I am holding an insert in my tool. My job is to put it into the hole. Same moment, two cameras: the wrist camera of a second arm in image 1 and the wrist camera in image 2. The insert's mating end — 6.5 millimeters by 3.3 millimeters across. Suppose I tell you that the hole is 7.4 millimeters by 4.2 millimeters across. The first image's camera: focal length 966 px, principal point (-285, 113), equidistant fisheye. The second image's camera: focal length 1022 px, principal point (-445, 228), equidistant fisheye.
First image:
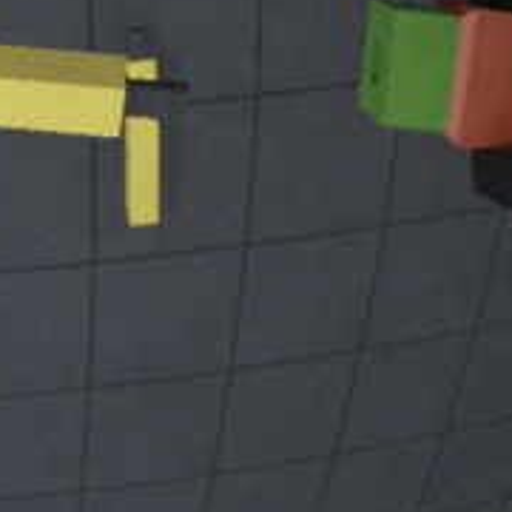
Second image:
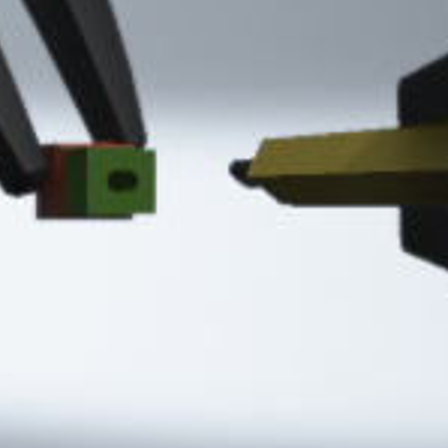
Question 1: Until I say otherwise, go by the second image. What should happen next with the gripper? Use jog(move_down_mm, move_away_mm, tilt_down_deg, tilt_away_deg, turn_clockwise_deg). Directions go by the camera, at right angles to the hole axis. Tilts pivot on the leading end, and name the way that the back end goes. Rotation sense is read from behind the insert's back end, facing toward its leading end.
jog(0.4, -8.8, 0, 0, -31)
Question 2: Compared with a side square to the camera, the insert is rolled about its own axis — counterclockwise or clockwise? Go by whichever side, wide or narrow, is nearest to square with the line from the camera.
clockwise
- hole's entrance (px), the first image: (376, 59)
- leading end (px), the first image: (185, 102)
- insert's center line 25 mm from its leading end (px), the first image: (17, 87)
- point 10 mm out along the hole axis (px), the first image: (313, 52)
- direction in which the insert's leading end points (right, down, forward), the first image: [0.93, 0.09, -0.36]
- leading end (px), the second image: (240, 174)
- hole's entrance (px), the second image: (122, 181)
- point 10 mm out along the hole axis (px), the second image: (148, 180)
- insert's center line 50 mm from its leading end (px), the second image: (441, 166)
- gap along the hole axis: 2.86 cm
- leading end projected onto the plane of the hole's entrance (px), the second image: (159, 177)
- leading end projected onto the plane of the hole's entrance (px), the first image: (370, 120)
